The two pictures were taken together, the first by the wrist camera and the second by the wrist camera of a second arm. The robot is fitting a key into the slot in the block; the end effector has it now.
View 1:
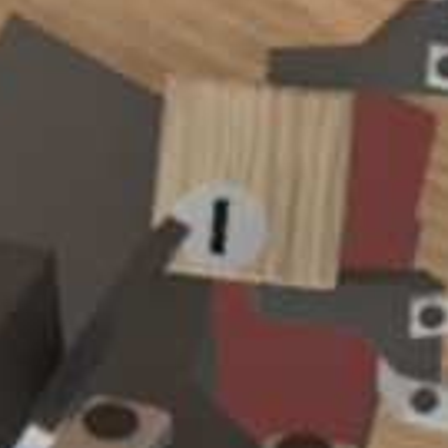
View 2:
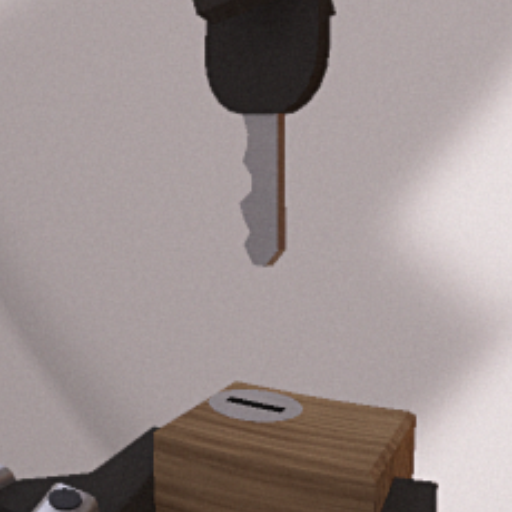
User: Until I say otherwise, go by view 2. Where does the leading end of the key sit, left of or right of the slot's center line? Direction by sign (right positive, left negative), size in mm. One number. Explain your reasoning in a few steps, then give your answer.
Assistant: Tip at (262, 265), slot at (255, 405)
Gap along the axis ≈ 22.8 mm
Pushed straight in, it lands at (257, 399)
Its miss has a component of 2.2 px right
Scale that way ≈ 6.32 px/mm
Offset = 2.2 / 6.32 = 0.3 mm
So: 0.3
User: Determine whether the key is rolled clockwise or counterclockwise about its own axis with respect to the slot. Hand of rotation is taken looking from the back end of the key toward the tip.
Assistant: clockwise
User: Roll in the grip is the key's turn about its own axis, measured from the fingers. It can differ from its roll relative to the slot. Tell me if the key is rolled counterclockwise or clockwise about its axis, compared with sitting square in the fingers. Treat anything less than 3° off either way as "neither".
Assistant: clockwise
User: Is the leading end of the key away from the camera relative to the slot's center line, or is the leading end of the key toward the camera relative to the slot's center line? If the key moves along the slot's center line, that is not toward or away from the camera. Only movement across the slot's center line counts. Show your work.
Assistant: Tip at (262, 265), slot at (255, 405)
Gap along the axis ≈ 22.8 mm
Pushed straight in, it lands at (257, 399)
Its miss has a component of 6.1 px away from the camera
Scale that way ≈ 2.08 px/mm
Offset = 6.1 / 2.08 = 2.9 mm
So: away
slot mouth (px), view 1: (219, 226)
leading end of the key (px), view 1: (175, 248)
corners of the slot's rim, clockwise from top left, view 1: (213, 196), (230, 198), (225, 256), (208, 254)
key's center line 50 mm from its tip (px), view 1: (81, 359)
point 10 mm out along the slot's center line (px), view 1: (210, 234)
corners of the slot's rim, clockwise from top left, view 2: (224, 401), (231, 396), (286, 408), (281, 413)
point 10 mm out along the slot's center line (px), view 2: (257, 346)
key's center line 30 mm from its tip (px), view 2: (262, 77)
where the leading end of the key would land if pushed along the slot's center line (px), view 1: (200, 228)
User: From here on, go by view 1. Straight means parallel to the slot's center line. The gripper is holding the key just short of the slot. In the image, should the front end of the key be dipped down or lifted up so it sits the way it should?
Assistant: down
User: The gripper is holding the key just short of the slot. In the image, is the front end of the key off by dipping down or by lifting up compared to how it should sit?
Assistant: up
